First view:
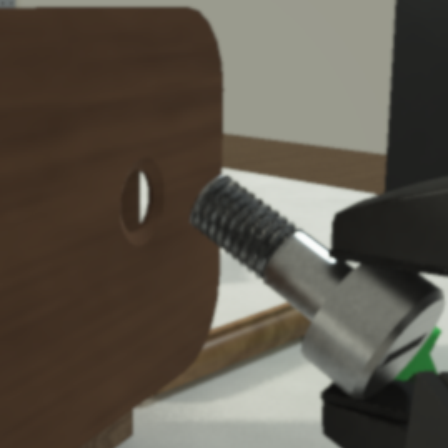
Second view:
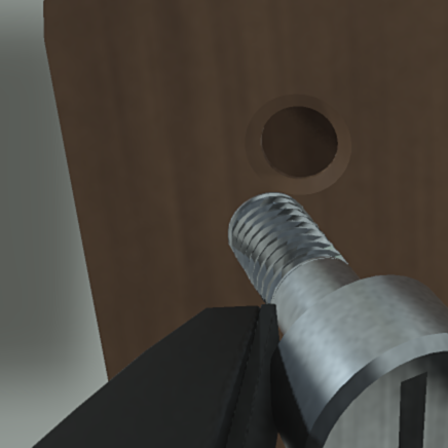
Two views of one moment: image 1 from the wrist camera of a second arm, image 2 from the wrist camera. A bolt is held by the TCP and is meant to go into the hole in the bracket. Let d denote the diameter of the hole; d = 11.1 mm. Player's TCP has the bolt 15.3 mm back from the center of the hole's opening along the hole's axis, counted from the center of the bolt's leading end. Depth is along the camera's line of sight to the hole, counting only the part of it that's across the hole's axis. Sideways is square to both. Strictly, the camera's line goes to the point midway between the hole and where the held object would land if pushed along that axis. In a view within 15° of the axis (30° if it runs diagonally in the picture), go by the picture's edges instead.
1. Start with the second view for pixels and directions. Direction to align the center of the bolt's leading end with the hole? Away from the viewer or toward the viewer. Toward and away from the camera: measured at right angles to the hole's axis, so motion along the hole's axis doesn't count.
Toward
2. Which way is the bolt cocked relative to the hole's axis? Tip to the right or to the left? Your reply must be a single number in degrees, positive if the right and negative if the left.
-28
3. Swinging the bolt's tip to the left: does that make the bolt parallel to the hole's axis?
No
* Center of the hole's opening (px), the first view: [143, 201]
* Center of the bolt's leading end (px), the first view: [210, 200]
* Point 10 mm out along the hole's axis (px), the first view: [195, 207]
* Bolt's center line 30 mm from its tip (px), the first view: [365, 319]
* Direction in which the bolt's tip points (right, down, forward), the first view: [-0.66, -0.57, 0.50]
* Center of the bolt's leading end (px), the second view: [265, 225]
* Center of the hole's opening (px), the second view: [298, 145]
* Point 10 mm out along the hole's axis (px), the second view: [290, 168]
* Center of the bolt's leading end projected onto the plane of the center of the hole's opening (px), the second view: [281, 183]
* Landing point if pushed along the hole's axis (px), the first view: [125, 190]
